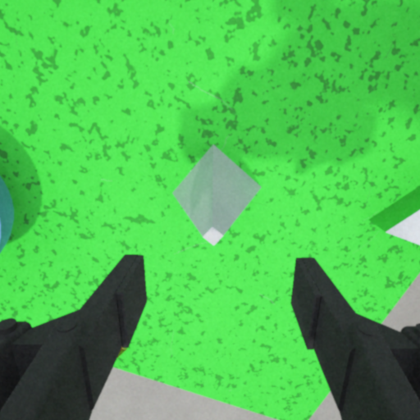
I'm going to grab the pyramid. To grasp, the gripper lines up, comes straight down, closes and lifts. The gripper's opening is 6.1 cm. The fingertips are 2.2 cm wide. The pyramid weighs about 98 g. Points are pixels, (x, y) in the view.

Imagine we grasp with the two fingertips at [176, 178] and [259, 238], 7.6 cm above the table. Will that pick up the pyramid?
Yes.
